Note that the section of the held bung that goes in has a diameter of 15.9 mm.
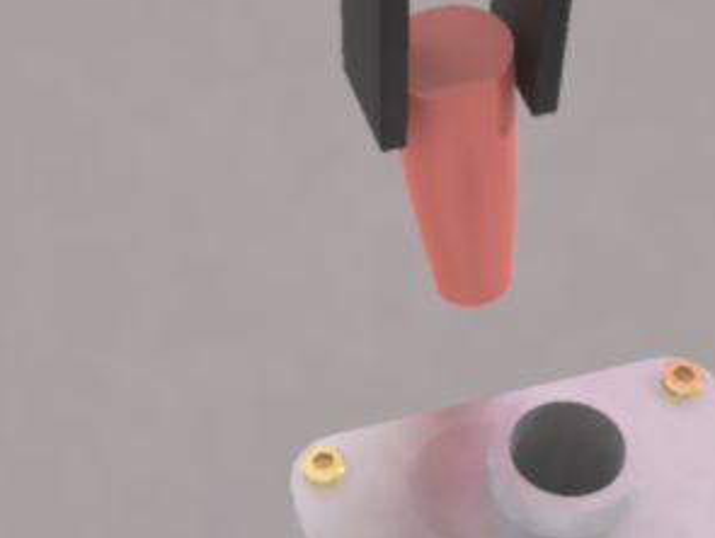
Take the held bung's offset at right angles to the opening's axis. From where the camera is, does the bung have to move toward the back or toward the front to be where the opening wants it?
front

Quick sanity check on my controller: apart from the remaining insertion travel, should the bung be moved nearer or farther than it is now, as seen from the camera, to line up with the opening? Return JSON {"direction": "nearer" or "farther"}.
{"direction": "nearer"}

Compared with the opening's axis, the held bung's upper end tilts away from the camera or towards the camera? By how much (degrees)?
Towards, 3°

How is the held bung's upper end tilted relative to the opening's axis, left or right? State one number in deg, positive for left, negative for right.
7
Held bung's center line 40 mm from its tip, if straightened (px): (488, 65)
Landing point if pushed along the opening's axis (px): (472, 283)
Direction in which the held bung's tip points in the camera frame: [0.14, 0.51, 0.85]
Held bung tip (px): (473, 275)
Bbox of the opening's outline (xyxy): [508, 401, 626, 496]
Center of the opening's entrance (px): (567, 447)
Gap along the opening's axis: 2 mm

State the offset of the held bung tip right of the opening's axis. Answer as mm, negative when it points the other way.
-17

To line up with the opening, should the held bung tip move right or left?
Right
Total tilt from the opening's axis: 8°
